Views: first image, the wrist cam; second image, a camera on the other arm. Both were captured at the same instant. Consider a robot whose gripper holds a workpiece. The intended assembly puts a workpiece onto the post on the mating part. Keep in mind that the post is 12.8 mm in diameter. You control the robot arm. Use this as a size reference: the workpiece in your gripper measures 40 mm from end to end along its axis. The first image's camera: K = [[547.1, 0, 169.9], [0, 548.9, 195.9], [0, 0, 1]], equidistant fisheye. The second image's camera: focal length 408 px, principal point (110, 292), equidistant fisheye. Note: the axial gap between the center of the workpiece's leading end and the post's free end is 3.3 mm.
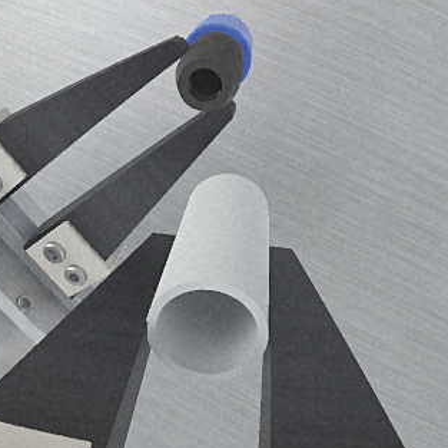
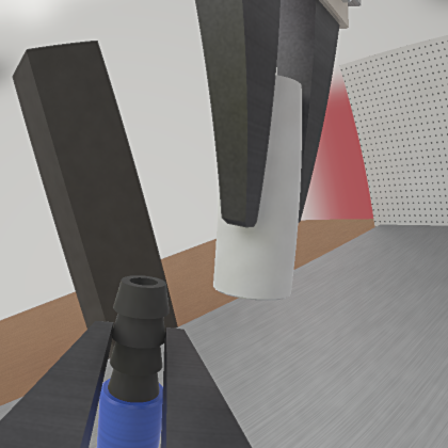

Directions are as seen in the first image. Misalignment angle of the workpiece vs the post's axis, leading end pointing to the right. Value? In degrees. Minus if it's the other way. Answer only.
1

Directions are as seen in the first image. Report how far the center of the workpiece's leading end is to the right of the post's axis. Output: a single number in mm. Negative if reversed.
9.4

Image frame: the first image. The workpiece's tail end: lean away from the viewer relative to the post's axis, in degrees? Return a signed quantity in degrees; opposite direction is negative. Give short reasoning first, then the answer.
If it were straight, the workpiece would be seen about 26° from end-on
It's seen about 23° from end-on
Its tail end leans 26 - 23 = 3° toward the viewer, so its leading end points away from the viewer
Answer: -3

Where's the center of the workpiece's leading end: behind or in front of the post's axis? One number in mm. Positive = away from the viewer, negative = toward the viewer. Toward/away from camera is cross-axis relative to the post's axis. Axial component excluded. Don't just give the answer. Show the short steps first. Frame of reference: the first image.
The first image: leading end at (228, 212), post at (204, 85)
The second image: leading end at (252, 289), post at (143, 281)
Let g be the gap along the axis, d the offset away from the first image's camera, and s the offset to the right in the first image
s ≈ 9.4 mm
In the first image it looks 20.4 mm out along the axis: 0.24 g + 0.95 d - 0.19 s = 20.4
In the second image it looks 0.3 mm out along the axis: 0.97 g - 0.2 d + 0.17 s = 0.3
Solving: g = 3.3 mm, d = 22.5 mm
Answer: 22.5

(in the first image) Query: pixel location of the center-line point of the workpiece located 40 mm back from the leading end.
(206, 333)

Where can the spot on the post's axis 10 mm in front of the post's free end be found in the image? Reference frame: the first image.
(198, 98)

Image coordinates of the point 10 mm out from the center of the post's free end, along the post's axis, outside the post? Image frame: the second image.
(147, 236)

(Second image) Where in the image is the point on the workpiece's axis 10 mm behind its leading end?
(256, 239)

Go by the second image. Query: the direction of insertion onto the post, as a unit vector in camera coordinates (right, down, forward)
[-0.06, 0.95, 0.29]

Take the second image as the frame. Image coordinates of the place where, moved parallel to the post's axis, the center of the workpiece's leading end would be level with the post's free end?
(249, 305)

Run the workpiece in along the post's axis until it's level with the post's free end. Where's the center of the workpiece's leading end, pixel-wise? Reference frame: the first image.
(228, 204)
